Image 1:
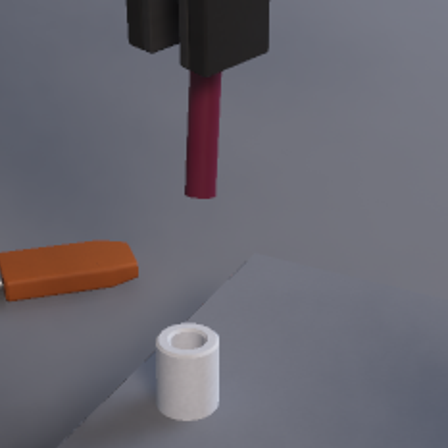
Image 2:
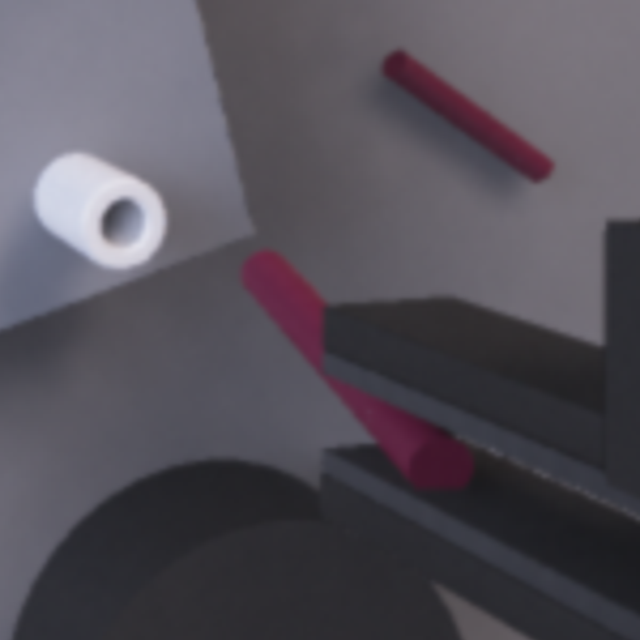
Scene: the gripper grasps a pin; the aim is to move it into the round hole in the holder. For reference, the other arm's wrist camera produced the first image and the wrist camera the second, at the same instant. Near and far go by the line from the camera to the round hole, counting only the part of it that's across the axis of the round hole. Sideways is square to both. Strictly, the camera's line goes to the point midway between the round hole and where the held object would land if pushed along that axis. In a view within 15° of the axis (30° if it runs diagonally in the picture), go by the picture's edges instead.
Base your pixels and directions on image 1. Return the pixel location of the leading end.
(200,195)
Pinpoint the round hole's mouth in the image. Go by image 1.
(187,338)
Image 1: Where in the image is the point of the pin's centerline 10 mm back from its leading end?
(203,118)
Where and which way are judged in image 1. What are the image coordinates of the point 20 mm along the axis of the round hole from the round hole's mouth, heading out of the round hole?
(187,211)
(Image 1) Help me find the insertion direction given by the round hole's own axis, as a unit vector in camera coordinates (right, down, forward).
[-0.05, 0.88, 0.47]
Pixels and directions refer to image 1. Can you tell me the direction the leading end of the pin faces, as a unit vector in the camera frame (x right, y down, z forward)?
[-0.07, 0.96, 0.26]
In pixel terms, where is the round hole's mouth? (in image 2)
(125,225)
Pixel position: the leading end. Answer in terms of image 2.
(265,273)
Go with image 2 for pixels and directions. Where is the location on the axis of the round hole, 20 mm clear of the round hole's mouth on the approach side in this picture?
(238,292)
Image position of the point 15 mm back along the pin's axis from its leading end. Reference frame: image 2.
(349,366)
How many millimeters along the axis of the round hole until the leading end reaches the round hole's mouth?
23.4 mm
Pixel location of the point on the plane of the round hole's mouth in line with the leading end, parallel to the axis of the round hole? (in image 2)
(127,198)
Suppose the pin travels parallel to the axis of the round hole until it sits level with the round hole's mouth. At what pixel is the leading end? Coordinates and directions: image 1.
(199,346)
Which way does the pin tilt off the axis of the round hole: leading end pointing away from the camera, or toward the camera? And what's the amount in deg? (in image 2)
6° away
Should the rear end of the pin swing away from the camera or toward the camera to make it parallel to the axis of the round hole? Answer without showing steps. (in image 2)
Away
